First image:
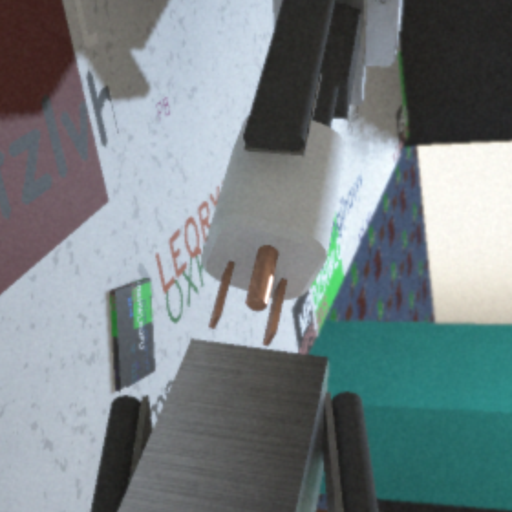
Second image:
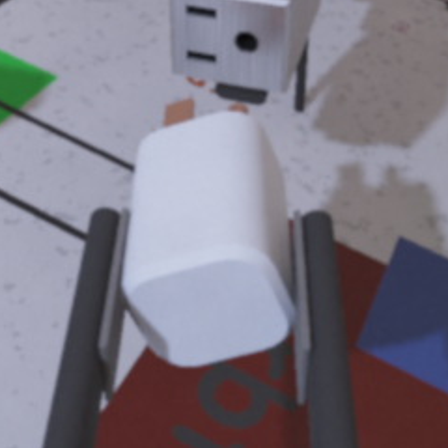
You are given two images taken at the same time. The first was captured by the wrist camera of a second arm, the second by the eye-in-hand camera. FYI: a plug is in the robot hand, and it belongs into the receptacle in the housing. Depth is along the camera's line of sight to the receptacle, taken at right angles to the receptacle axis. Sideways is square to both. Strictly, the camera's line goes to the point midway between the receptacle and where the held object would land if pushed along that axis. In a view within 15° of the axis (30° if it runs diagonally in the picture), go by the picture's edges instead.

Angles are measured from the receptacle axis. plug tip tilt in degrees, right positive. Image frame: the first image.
4.7
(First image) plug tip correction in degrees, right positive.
-4.7
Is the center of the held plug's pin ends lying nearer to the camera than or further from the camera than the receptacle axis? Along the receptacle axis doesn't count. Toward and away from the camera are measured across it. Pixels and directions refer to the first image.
nearer
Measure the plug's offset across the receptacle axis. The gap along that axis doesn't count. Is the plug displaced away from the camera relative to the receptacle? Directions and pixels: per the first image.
No
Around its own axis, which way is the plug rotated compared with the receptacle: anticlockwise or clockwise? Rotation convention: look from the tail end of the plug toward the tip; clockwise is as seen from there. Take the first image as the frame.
anticlockwise
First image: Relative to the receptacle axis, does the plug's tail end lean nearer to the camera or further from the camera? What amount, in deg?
nearer, 15.9 deg
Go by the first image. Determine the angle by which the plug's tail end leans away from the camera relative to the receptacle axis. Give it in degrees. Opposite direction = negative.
-15.9
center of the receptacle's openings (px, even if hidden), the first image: [263, 405]
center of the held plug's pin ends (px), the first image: [248, 319]
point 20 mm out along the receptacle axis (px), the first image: [282, 338]
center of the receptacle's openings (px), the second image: [222, 38]
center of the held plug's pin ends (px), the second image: [212, 117]
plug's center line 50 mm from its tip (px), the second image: [209, 302]
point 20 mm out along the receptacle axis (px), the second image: [196, 86]
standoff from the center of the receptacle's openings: 20 mm
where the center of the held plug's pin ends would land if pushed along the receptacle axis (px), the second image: [237, 67]
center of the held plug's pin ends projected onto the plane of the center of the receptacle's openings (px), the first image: [225, 386]
